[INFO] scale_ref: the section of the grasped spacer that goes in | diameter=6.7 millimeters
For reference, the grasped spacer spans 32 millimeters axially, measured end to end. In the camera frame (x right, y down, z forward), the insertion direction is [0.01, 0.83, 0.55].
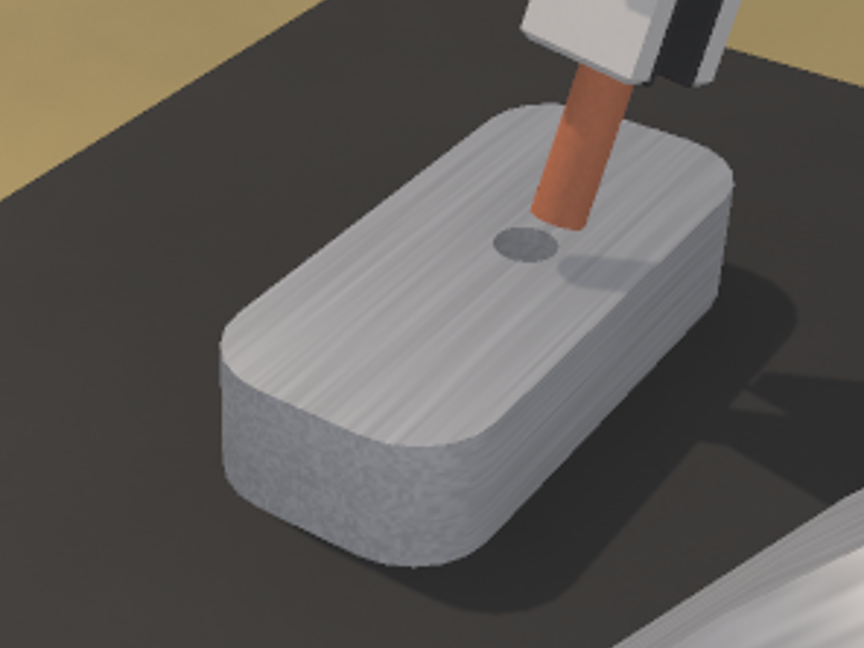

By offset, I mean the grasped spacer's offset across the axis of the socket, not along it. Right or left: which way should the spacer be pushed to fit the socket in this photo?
It should be pushed to the left.
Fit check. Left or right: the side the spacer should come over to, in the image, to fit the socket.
Left
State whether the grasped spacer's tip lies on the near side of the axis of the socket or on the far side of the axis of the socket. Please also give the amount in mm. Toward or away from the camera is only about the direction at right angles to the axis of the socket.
3.0 mm to the near side
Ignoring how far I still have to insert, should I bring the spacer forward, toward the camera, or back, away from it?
I should bring it back.
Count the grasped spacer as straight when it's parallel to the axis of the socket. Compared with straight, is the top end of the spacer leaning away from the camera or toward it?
Away
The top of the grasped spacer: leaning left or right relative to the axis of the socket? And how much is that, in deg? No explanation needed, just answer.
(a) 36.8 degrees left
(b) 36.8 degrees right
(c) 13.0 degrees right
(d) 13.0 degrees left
c
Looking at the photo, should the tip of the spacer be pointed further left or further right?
It should be pointed further right.
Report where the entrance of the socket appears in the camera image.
x=525, y=244
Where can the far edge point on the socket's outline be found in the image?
x=527, y=227
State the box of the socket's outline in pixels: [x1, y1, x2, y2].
[493, 227, 558, 262]
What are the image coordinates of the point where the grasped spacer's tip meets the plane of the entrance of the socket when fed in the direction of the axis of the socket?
x=553, y=260
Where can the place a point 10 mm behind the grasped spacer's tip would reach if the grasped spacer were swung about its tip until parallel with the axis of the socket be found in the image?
x=564, y=144
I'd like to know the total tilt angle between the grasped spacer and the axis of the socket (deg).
20.2
